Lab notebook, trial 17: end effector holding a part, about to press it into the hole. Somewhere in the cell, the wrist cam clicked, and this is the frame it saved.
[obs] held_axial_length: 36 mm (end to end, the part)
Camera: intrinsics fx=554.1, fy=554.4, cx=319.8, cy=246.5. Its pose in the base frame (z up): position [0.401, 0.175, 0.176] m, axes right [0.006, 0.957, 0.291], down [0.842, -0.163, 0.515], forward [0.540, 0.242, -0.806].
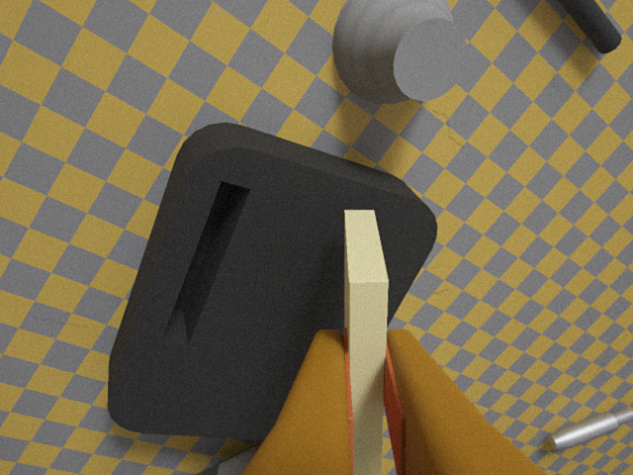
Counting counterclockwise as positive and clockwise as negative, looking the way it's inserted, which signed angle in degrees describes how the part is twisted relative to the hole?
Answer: 24°

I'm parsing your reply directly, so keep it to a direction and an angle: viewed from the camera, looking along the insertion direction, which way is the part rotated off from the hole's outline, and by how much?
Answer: counterclockwise 24°

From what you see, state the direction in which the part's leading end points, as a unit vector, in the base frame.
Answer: [0.16, 0.31, -0.94]

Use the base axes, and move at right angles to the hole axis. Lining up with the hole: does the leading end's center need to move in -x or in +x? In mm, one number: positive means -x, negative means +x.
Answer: 8.7

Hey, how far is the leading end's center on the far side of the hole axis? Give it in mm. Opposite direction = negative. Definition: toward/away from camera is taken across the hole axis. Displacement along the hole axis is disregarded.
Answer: 18.0

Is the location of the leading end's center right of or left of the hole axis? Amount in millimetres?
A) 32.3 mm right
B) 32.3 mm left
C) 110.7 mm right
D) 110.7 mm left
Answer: A

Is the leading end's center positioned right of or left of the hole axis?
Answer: right

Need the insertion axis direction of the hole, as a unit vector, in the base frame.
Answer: [0.00, 0.00, -1.00]

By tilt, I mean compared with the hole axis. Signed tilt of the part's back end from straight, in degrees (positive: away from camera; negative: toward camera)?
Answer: -14°

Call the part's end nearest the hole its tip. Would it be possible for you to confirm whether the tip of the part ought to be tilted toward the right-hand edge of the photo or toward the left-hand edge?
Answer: It ought to be tilted toward the left-hand edge.

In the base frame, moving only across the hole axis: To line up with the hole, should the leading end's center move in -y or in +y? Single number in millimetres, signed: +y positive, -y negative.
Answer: -35.9

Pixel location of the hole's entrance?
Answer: (203, 269)

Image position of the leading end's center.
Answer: (358, 297)

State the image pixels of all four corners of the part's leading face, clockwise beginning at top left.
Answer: (344, 210), (373, 209), (370, 374), (344, 374)

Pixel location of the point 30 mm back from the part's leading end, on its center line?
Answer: (364, 370)

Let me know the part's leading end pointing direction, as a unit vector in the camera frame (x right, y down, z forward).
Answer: [0.02, -0.40, 0.92]

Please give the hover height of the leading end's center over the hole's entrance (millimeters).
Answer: 11.0 mm
